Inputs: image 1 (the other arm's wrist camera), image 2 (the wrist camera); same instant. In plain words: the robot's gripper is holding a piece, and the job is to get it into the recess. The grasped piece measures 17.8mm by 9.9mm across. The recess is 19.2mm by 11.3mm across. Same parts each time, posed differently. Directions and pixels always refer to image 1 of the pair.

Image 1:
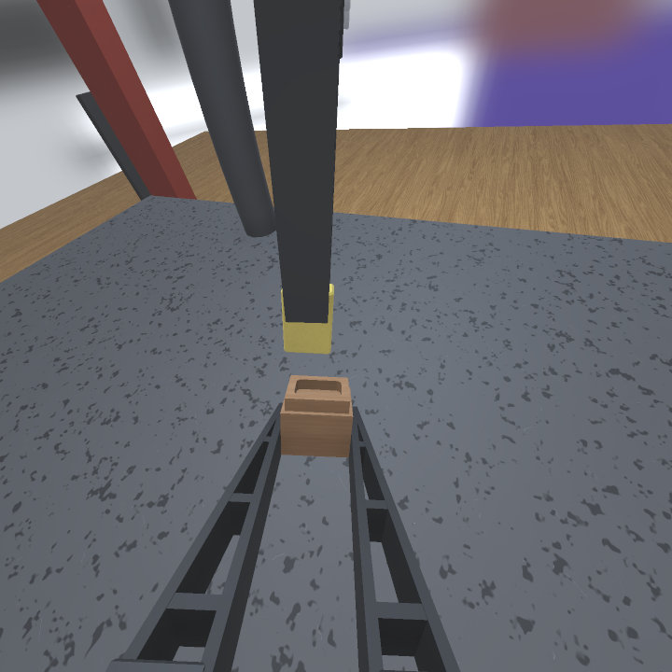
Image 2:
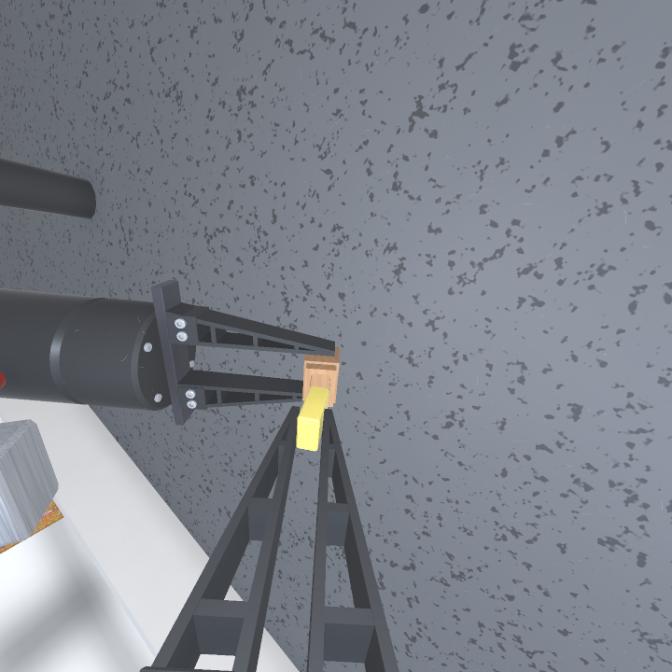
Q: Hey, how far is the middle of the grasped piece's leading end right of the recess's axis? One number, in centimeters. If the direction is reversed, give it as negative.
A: -0.46
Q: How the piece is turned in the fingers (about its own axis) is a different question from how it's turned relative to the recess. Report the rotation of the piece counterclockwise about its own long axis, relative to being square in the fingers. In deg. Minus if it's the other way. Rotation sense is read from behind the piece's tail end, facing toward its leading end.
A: 0
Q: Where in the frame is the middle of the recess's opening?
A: (318, 387)

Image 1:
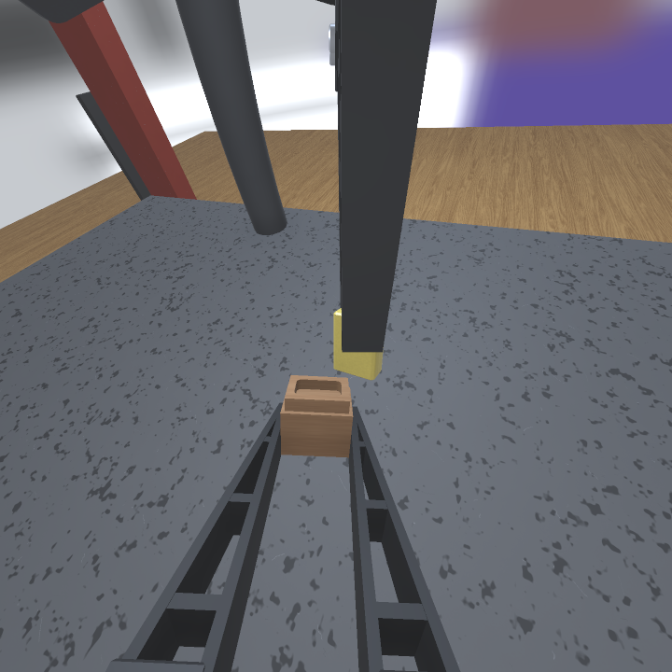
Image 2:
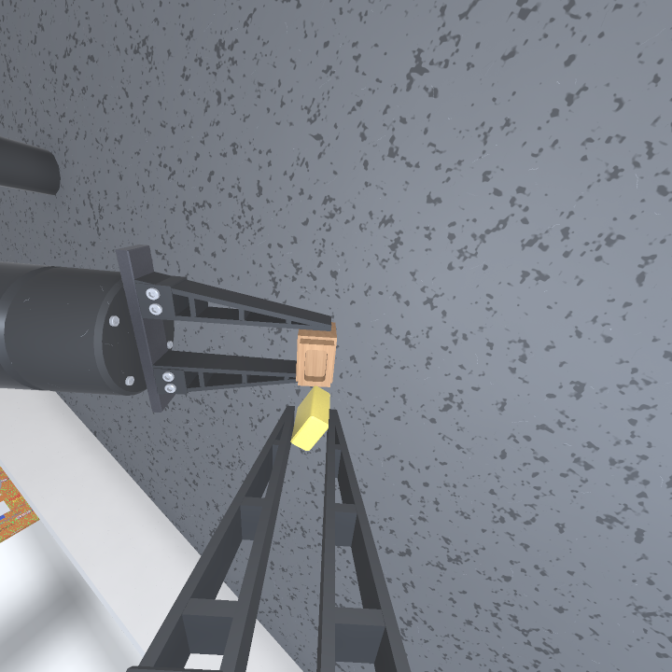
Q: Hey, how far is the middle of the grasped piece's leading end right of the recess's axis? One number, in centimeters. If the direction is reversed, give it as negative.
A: 1.54
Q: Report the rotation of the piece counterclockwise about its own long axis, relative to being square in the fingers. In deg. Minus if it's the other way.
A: -29
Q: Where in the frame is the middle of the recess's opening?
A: (318, 387)

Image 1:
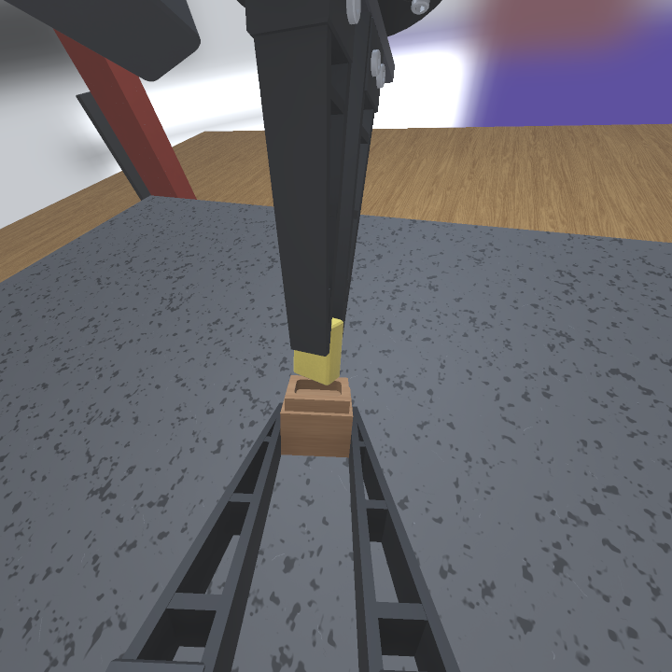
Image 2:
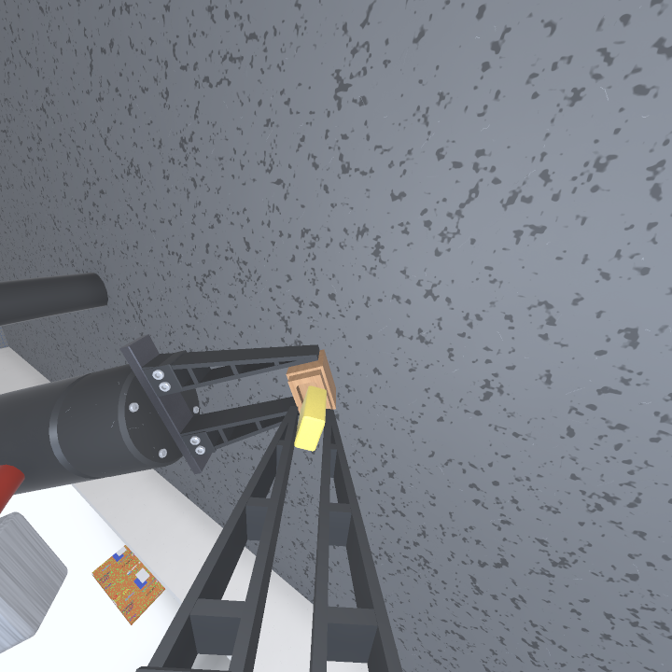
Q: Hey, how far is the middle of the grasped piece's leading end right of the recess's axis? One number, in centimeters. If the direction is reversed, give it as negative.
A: -0.11
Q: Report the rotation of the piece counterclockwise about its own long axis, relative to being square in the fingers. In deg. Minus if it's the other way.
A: -12
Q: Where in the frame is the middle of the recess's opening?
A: (318, 387)

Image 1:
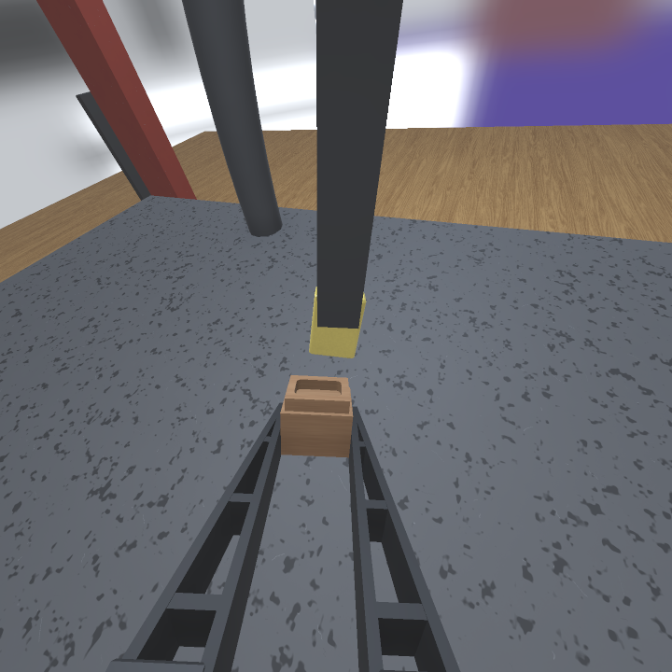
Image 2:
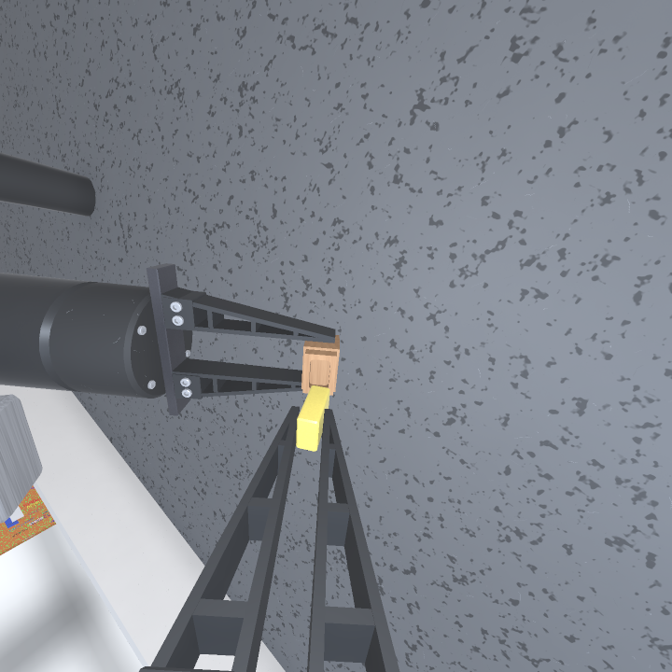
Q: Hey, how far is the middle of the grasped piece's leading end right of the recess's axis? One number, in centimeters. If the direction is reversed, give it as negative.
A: 0.46
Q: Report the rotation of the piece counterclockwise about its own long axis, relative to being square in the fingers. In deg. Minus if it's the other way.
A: 0
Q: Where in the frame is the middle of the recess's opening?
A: (318, 387)

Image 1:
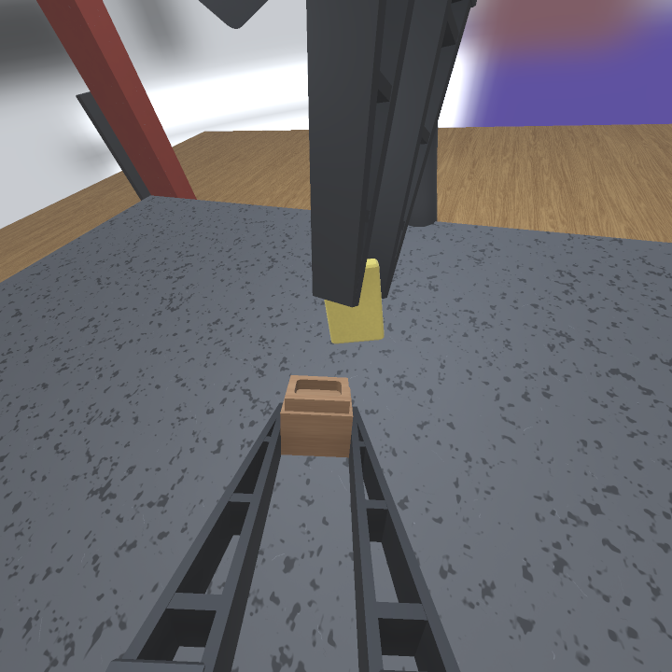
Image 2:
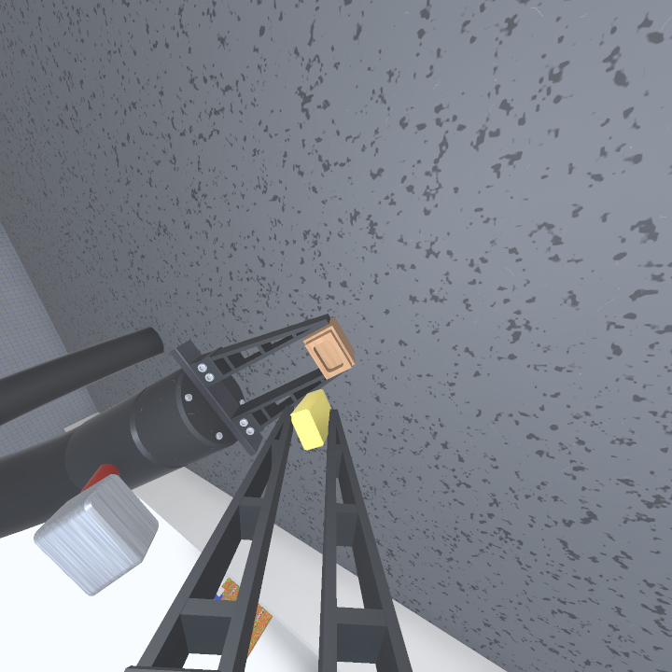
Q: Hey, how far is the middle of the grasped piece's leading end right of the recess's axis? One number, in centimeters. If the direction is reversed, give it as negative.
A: 1.35
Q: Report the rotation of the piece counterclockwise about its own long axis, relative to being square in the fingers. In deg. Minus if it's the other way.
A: 29
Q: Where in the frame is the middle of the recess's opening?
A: (318, 387)

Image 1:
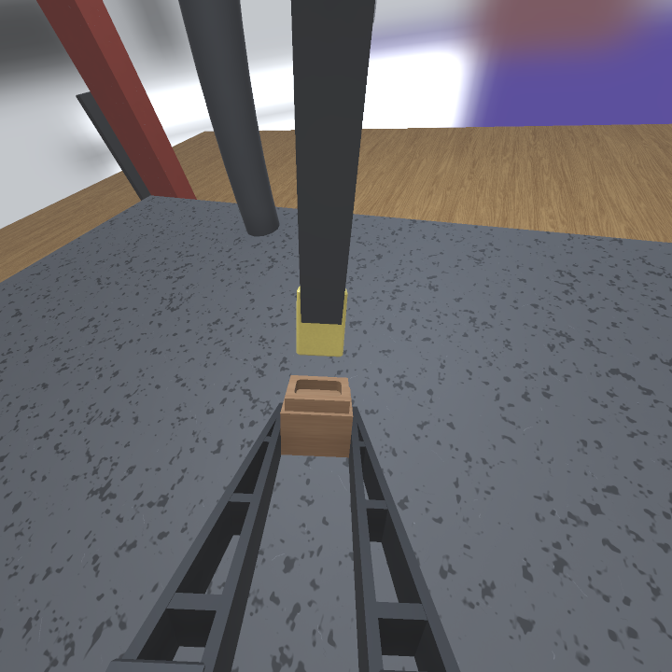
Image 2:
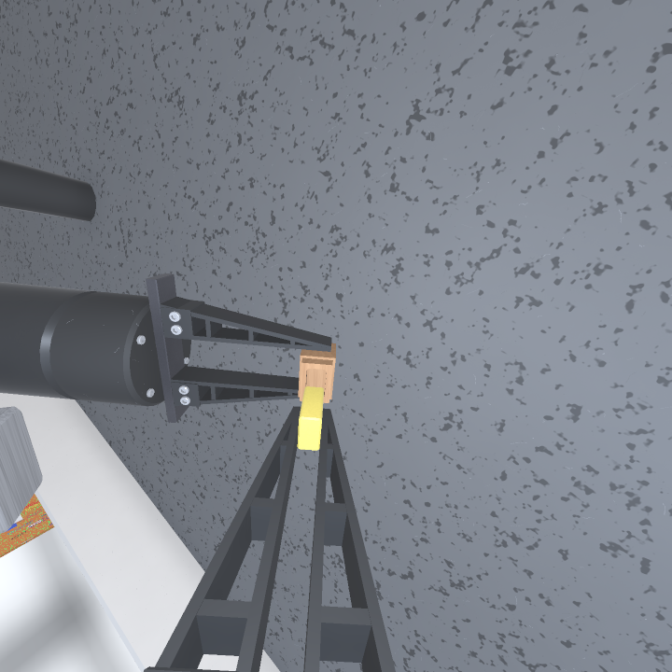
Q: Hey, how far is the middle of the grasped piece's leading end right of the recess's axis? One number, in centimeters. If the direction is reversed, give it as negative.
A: 0.00
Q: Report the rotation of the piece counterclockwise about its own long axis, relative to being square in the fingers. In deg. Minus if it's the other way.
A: 0
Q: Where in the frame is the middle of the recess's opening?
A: (318, 387)
